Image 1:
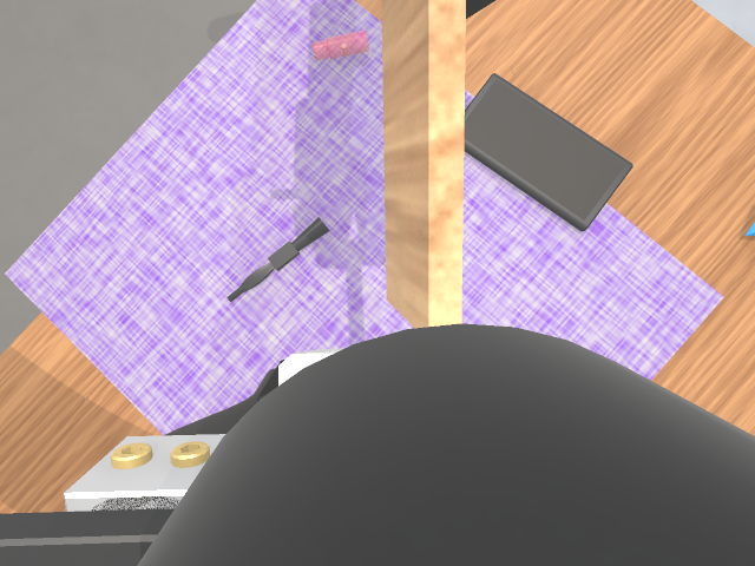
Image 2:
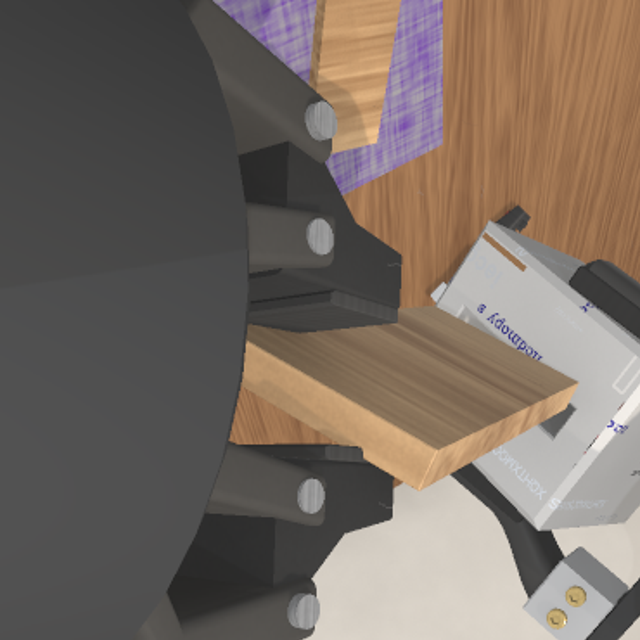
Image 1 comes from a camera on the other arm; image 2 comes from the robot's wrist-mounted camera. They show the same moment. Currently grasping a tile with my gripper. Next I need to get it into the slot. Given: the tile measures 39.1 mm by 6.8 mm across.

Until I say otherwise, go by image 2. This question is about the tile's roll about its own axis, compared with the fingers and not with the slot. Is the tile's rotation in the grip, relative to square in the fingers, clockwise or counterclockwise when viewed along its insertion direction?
Clockwise
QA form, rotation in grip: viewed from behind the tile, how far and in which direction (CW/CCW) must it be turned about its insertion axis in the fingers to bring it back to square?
29° CCW
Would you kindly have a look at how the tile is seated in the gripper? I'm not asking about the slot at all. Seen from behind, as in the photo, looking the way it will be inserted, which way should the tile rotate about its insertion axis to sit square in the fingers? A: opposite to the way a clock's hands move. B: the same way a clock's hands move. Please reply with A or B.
A
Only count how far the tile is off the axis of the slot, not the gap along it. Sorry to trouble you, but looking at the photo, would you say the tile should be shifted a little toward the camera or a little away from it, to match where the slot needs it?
away
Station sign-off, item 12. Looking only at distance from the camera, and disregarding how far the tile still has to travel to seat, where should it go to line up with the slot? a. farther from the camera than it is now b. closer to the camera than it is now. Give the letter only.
a
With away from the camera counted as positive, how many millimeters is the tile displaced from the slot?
-2 mm
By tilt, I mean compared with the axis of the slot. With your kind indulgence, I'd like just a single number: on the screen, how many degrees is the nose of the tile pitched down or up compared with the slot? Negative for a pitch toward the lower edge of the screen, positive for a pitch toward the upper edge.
+8°
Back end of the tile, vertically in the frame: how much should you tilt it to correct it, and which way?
8°, up
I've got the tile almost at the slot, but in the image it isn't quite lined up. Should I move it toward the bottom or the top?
bottom
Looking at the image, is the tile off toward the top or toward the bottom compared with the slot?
It's off toward the top of the image.
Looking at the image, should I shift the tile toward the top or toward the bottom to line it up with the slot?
Shift it toward the bottom of the image.
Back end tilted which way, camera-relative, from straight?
Toward the camera.
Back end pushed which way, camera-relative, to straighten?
Away from the camera.
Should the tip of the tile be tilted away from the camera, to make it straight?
No
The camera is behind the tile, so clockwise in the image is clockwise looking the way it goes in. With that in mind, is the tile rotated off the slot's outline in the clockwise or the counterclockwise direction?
It's rotated off in the counterclockwise direction.
